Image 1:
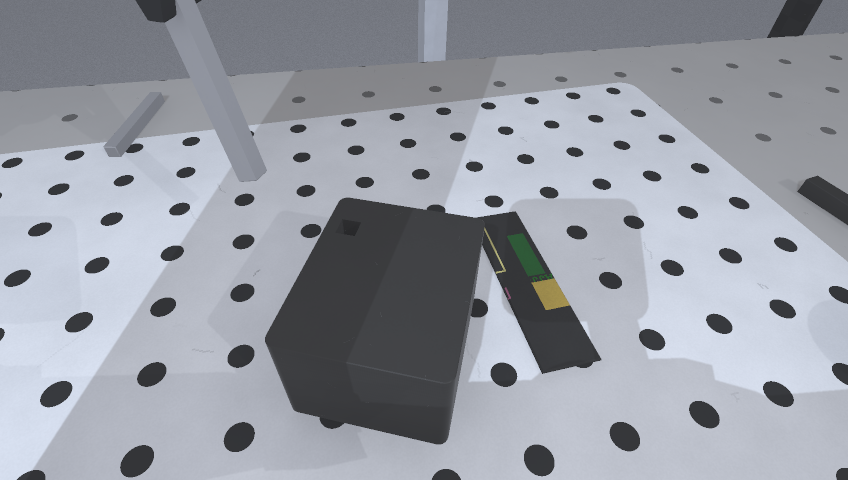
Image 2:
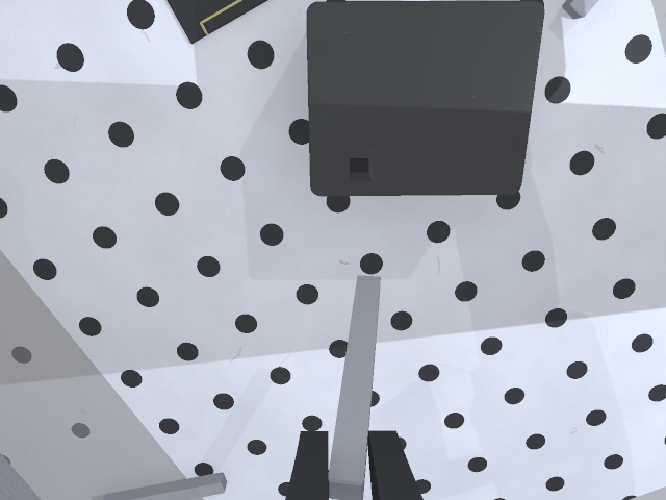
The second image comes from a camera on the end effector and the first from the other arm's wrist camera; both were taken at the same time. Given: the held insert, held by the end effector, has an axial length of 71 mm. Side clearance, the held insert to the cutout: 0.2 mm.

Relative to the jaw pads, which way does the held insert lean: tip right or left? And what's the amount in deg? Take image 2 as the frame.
8° right

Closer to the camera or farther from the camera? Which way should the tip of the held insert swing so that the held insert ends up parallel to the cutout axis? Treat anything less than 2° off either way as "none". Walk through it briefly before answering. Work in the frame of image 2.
Tip at (368, 284)
50 mm back along its center line: (354, 411)
If it were straight, that would be at (386, 372)
The difference has a component of 36.1 px farther from the camera
At about 3.47 px/mm, that's 36.1 / 3.47 = 10.4 mm
Its rear end leans asin(10.4 / 50) = 12° that way, so its tip points closer to the camera
Answer: farther

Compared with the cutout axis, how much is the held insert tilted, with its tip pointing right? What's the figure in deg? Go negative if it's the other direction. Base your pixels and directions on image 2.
12

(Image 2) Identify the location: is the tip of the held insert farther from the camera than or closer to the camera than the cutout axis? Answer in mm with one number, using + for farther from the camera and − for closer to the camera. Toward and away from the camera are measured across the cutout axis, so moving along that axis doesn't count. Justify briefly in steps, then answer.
Image 2: tip at (368, 284), cutout at (361, 170)
Image 1: tip at (253, 177), cutout at (348, 227)
Let g be the gap along the axis, d the offset away from image 2's camera, and s the offset to the right in image 2
s ≈ -6.5 mm
In image 2 it looks 36.1 mm out along the axis: 0.2 g + 0.97 d + 0.09 s = 36.1
In image 1 it looks 23.0 mm out along the axis: 0.73 g + 0.12 d - 0.67 s = 23.0
Solving: g = 20.0 mm, d = 33.7 mm
Answer: 33.7

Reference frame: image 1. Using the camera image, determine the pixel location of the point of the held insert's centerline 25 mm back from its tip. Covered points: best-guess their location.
(224, 111)

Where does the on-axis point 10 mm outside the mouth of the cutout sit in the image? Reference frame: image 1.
(345, 208)

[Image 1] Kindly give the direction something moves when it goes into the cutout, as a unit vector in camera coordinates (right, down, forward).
[-0.02, 0.71, 0.71]

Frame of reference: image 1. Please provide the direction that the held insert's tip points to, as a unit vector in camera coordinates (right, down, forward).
[0.20, 0.82, 0.54]

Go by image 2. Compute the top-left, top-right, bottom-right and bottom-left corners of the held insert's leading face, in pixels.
(359, 275), (379, 276), (378, 292), (358, 291)

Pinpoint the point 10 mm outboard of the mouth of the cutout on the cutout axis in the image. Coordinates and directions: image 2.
(363, 176)

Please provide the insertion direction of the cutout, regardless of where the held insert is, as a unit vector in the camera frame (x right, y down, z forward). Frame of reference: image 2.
[-0.01, -0.35, 0.94]

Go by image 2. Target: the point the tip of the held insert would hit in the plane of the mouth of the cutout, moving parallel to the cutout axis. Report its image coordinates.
(364, 261)

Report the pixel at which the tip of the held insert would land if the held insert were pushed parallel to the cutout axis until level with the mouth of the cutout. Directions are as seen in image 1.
(265, 216)

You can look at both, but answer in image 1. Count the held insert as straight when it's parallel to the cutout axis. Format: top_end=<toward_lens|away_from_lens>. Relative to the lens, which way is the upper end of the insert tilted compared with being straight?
top_end=away_from_lens
